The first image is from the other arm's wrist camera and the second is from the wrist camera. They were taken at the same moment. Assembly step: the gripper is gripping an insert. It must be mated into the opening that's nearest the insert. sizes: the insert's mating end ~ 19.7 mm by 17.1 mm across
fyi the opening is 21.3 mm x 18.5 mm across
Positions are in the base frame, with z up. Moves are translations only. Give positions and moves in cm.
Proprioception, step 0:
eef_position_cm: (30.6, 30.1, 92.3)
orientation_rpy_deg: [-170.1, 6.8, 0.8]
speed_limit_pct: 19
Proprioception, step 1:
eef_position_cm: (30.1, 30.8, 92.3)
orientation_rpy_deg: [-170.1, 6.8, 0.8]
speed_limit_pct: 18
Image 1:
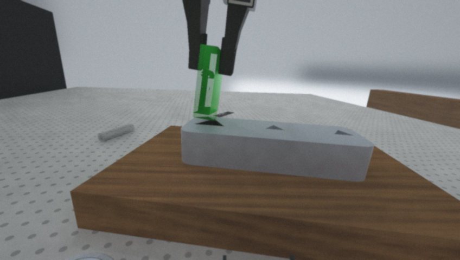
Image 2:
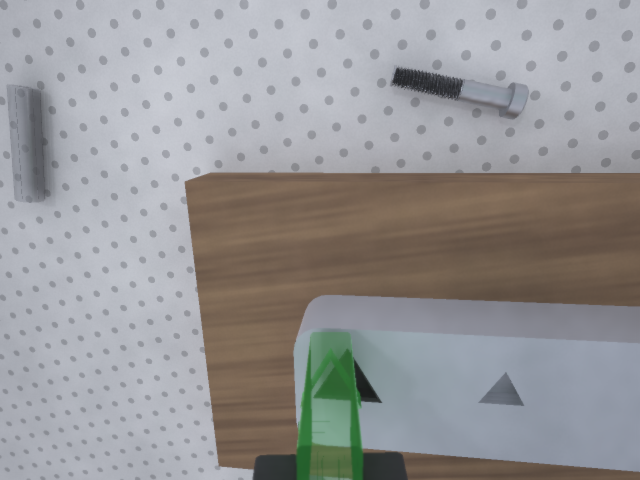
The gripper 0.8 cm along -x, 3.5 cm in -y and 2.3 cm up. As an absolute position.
(29.3, 27.3, 94.6)
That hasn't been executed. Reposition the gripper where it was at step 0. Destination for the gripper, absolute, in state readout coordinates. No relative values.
(30.6, 30.1, 92.3)
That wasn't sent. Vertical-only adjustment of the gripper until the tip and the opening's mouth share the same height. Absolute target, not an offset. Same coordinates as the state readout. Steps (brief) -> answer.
Now at (30.1, 30.8, 92.3)
Move by (0.0, 0.0, -0.3)
x: 30.1 + 0.0 = 30.1
y: 30.8 + 0.0 = 30.8
z: 92.3 - 0.3 = 92.0
Final answer: (30.1, 30.8, 92.0)
